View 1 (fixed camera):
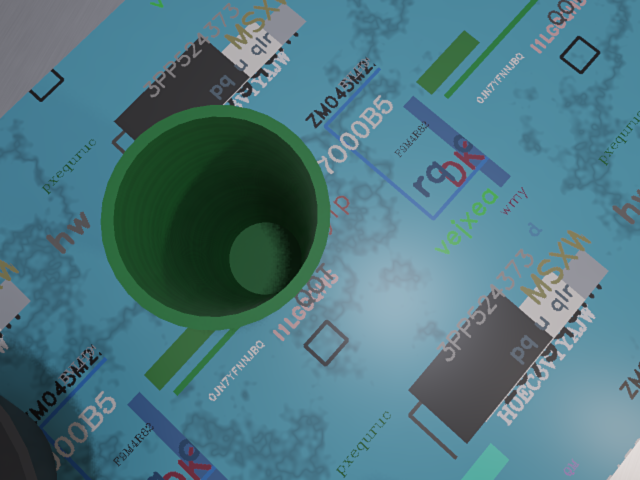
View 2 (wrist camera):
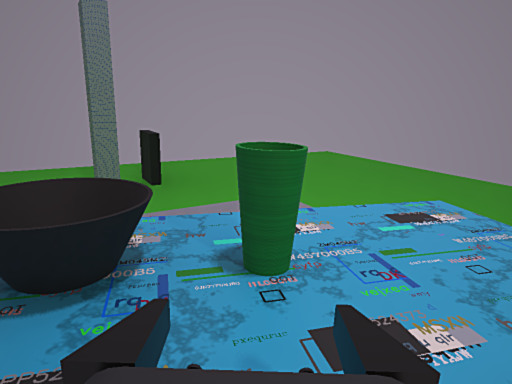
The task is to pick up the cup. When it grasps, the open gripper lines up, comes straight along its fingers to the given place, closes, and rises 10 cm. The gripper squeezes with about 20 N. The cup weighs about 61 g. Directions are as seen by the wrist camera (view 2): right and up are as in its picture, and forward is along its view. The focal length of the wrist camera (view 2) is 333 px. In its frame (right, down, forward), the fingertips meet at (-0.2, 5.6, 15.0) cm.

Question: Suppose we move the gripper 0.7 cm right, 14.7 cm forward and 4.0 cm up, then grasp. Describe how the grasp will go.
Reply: It's held firmly, and lifts cleanly.

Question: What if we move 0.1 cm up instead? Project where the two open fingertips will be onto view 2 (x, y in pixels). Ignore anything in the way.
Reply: (169, 310) and (334, 315)

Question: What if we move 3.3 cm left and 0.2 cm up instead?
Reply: (95, 308) and (259, 313)
